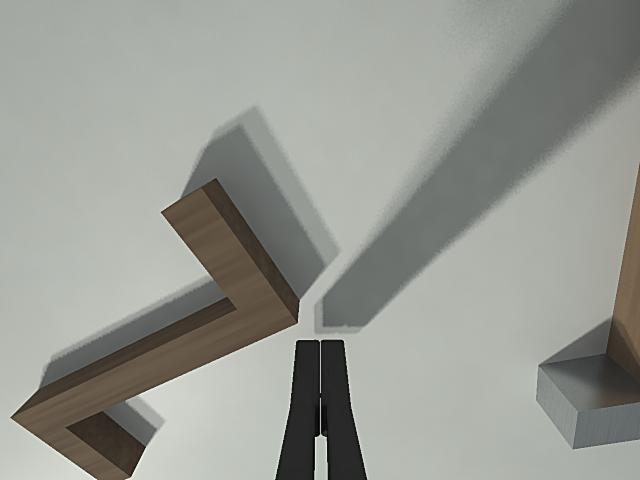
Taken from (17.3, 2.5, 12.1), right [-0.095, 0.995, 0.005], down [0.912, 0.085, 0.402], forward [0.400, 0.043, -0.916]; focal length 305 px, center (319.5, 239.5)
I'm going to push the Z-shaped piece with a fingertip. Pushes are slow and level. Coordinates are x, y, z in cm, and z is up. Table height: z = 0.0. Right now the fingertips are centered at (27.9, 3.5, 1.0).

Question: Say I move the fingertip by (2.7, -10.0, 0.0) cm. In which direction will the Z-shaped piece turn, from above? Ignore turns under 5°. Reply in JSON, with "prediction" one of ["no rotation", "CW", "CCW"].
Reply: {"prediction": "no rotation"}

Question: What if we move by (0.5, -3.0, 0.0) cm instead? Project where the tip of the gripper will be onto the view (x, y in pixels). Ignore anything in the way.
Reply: (257, 358)

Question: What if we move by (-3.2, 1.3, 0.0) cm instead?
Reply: (356, 299)

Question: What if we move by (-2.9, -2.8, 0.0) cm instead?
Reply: (260, 297)
